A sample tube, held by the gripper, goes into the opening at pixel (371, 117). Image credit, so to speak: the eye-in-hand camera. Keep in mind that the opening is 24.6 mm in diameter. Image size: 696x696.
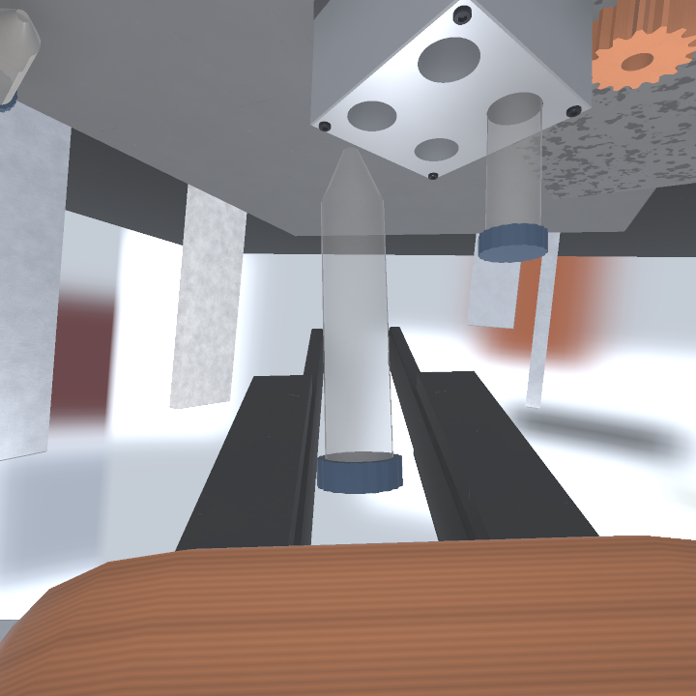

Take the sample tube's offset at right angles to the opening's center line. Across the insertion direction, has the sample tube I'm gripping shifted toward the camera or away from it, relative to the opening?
It has shifted toward the camera.

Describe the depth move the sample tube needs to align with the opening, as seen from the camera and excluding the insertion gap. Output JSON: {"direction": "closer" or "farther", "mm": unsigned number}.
{"direction": "farther", "mm": 41.9}

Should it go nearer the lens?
No

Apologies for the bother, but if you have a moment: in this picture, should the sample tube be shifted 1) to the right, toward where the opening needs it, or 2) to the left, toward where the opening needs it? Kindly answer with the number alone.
1

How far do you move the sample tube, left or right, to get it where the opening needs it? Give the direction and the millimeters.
8.7 mm right

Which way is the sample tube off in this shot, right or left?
It's off to the left.

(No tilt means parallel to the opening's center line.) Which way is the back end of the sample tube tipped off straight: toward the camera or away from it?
The back end is tipped toward the camera.

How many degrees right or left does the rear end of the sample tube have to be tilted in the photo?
3.5° left.

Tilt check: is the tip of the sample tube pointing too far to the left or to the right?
left

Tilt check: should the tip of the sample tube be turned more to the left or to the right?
right
